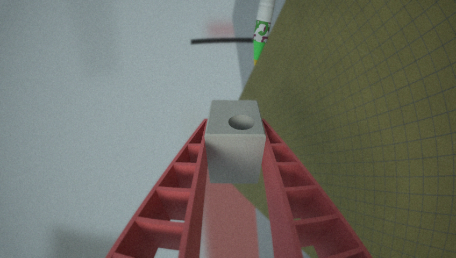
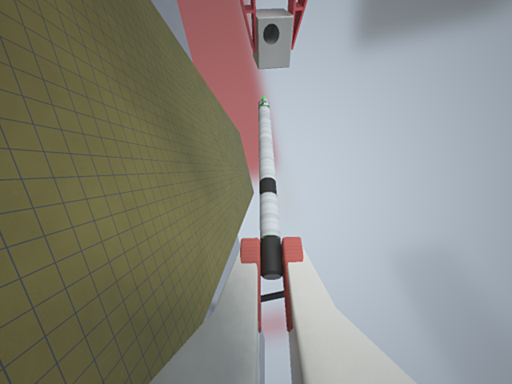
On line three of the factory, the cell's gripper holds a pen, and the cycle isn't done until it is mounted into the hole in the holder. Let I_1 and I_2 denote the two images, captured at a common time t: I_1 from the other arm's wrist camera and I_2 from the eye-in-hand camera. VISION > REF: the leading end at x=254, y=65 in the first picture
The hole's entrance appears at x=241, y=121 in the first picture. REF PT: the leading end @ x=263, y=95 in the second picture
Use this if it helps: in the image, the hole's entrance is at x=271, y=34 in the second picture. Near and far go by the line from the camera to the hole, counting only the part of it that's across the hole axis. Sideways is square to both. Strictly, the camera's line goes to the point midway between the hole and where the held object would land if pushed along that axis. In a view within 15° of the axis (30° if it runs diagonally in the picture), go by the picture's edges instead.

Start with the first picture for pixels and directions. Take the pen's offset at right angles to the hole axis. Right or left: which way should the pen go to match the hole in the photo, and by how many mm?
Left, 5.3 mm
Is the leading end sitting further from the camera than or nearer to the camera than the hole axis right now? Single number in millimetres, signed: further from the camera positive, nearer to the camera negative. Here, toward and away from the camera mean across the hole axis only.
37.2
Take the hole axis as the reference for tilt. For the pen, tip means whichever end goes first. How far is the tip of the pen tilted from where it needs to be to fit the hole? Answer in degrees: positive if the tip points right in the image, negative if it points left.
-8.1°
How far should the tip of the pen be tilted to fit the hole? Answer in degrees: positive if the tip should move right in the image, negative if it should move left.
+8.1°
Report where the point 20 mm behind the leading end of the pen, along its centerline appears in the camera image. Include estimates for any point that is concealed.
x=261, y=33
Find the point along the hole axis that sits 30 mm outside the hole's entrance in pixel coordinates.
x=243, y=59
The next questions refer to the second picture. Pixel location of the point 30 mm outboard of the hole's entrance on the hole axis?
x=279, y=45
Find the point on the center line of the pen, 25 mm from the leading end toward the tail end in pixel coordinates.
x=264, y=109
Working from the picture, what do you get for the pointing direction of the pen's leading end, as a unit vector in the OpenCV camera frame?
[-0.03, -0.77, 0.64]
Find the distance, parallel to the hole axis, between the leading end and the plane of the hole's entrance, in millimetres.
16.7 mm
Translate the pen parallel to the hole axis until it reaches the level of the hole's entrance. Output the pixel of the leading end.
x=260, y=87
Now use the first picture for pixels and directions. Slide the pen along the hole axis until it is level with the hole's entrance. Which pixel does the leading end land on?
x=253, y=90
